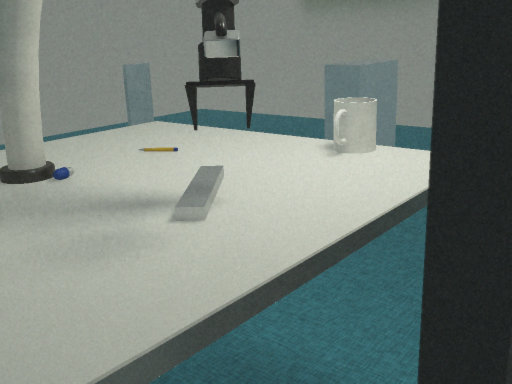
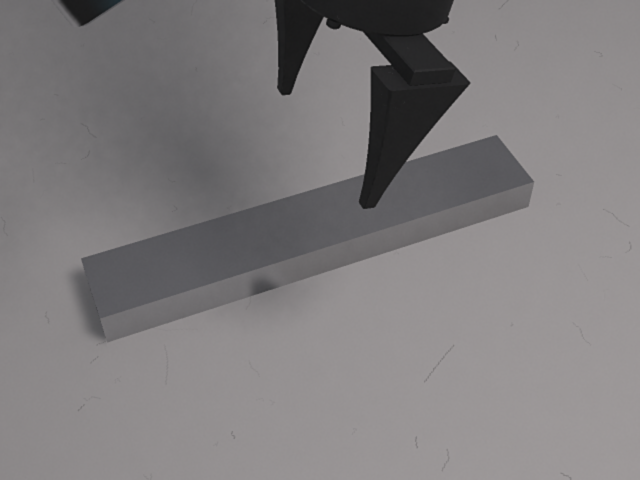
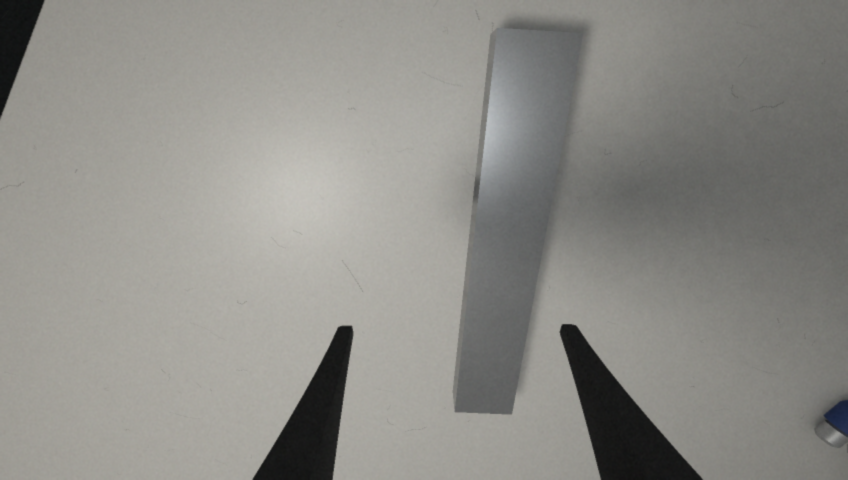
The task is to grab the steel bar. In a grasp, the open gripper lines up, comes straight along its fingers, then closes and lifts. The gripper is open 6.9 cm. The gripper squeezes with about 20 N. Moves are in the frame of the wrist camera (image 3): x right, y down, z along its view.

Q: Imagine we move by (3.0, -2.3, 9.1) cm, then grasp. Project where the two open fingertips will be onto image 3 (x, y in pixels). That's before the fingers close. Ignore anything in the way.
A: (434, 251) and (554, 251)

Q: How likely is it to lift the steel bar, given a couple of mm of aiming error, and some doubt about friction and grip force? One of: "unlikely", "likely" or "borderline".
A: likely
